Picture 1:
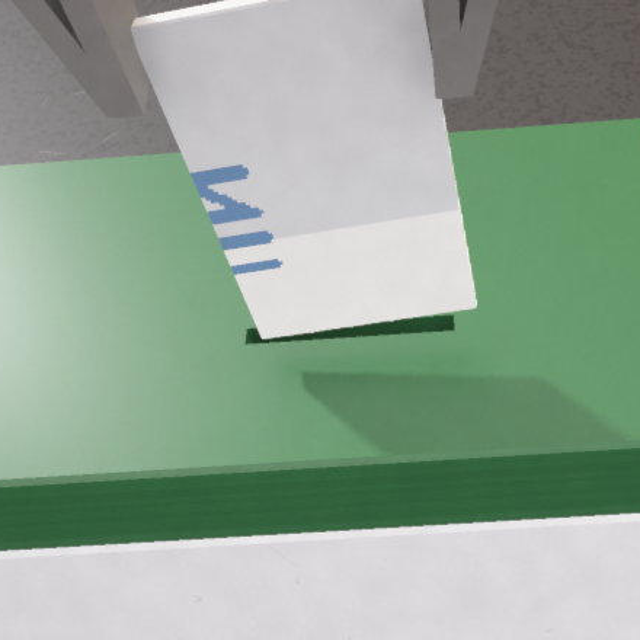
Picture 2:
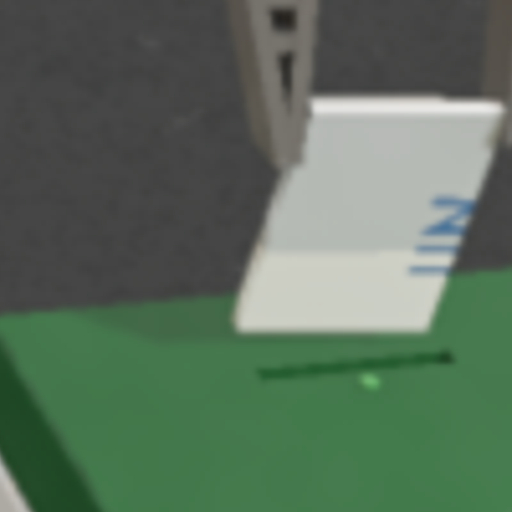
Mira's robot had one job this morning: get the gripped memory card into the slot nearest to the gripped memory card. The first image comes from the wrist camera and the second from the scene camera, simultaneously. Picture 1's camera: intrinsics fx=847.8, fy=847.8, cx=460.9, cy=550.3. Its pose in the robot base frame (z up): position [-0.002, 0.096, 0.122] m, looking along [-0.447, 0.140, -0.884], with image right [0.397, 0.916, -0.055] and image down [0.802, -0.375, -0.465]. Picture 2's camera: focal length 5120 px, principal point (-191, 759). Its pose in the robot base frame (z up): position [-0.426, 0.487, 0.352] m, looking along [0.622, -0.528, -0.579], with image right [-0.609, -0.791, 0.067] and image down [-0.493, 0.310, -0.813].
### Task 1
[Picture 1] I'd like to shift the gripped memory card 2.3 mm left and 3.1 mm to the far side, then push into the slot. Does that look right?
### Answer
No. Tilt the gripped memory card's top 3.8 degrees right and 10.5 degrees to the near side, pivoting on its lower end. Then make that move, and push it straight in.
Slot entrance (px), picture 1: (349, 329)
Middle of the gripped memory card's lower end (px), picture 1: (368, 319)
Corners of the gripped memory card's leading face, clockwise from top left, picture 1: (265, 328), (476, 297), (476, 309), (262, 340)
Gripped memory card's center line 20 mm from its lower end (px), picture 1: (314, 141)
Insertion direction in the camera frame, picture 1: [0.06, 0.46, 0.88]
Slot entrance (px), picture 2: (356, 365)
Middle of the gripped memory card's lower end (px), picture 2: (329, 325)
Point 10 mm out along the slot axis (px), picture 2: (367, 291)
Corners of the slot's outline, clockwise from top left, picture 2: (255, 369), (448, 351), (456, 361), (262, 380)
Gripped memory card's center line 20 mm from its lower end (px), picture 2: (378, 189)
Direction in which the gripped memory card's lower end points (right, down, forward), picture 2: [-0.21, 0.71, 0.67]
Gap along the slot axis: 4.3 mm
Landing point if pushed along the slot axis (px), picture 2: (325, 356)
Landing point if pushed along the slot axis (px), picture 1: (374, 345)
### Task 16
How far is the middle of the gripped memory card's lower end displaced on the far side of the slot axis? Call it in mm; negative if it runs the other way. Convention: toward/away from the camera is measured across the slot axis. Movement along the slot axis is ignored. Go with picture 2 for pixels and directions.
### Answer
1.1
